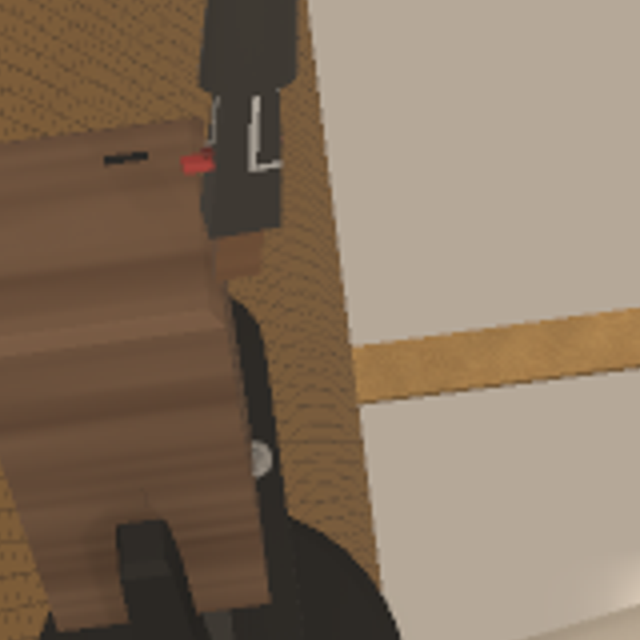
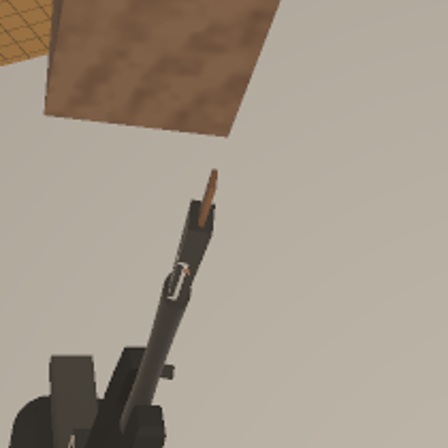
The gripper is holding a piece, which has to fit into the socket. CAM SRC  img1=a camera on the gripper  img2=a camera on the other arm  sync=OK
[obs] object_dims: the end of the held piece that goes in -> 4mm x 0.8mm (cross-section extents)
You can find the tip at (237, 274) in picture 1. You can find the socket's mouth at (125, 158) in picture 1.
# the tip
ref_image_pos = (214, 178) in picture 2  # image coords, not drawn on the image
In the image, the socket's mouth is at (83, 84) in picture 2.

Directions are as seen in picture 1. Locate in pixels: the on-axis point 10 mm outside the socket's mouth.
(111, 88)
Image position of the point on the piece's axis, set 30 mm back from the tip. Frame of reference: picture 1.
(250, 32)
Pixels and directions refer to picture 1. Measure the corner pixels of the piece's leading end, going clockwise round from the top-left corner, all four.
(213, 275), (258, 267), (260, 274), (215, 282)
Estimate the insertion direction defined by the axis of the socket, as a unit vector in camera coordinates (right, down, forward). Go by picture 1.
[0.08, 0.63, 0.77]
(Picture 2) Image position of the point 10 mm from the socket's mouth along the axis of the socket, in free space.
(73, 130)
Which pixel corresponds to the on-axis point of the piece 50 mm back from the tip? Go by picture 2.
(147, 379)
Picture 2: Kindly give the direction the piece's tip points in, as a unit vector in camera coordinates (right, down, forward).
[0.21, -0.71, -0.68]
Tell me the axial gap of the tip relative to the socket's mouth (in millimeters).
6.0 mm
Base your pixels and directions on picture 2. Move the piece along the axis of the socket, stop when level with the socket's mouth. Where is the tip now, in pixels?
(224, 152)
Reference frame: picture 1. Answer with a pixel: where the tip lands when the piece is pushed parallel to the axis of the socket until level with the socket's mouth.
(243, 314)
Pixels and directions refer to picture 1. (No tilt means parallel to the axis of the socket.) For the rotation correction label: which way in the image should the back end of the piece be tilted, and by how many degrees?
Left, 7°
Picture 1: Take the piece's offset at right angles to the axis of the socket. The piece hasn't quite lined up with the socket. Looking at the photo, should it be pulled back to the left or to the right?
It should be pulled back to the left.
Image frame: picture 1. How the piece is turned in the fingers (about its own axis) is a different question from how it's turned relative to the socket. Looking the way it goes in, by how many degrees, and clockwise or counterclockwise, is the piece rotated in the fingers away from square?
It's rotated 14° counterclockwise away from square.
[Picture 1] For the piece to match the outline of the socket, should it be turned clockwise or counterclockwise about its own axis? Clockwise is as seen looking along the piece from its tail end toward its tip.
Clockwise
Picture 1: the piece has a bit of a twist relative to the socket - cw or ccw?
ccw
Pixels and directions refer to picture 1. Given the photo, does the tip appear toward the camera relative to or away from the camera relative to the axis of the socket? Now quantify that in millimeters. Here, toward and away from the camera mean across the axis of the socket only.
Toward, 20.2 mm
